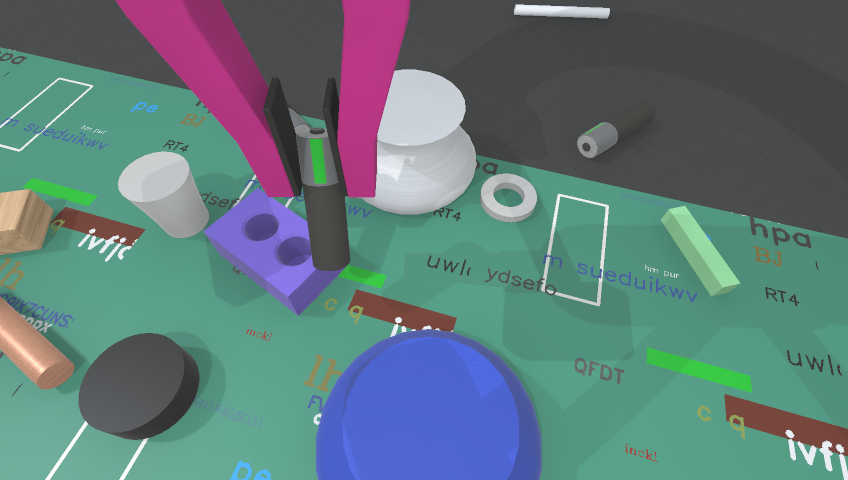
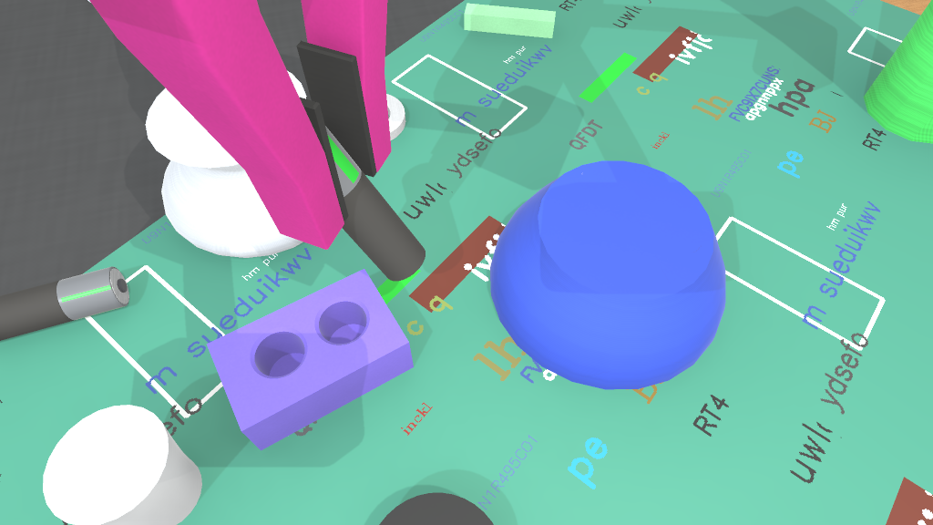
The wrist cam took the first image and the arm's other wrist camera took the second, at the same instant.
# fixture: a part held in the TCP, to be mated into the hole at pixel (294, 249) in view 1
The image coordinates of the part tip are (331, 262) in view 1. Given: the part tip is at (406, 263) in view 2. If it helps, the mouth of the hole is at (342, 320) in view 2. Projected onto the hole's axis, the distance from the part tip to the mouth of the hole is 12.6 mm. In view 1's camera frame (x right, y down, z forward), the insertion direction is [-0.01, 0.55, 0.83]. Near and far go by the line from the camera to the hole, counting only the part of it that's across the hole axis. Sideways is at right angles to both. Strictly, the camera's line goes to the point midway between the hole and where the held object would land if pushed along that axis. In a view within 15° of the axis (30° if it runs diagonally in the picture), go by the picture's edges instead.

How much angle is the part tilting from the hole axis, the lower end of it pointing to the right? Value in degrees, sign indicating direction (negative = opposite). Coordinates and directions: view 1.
-11
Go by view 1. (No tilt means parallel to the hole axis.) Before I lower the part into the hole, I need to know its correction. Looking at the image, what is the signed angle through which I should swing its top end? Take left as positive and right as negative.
11°
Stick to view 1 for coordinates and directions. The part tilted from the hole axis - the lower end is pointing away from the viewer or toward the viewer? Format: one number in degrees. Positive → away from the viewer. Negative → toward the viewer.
-28
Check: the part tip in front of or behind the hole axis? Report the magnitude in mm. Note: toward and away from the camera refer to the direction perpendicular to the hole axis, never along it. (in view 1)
20.7 mm in front
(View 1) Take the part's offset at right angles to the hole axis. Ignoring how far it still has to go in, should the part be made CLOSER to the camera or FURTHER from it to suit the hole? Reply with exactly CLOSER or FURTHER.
FURTHER
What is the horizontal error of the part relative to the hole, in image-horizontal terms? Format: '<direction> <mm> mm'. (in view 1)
right 12.1 mm
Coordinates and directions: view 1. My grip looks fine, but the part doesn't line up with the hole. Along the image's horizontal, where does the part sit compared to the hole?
To the right of it.
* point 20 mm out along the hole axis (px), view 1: (282, 222)
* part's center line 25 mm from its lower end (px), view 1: (325, 202)
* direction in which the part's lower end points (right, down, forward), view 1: [0.00, 0.90, 0.44]
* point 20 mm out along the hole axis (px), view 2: (329, 287)
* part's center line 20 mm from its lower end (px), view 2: (368, 219)
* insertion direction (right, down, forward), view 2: [-0.01, 0.55, 0.84]
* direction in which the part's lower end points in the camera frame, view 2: [0.46, 0.62, 0.63]
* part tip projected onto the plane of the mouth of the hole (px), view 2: (409, 284)
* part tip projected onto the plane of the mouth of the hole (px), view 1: (336, 278)
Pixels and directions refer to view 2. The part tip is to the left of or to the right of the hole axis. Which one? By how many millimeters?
23.1 mm right
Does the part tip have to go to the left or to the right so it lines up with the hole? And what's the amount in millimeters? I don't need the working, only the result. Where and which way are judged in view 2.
23.1 mm left
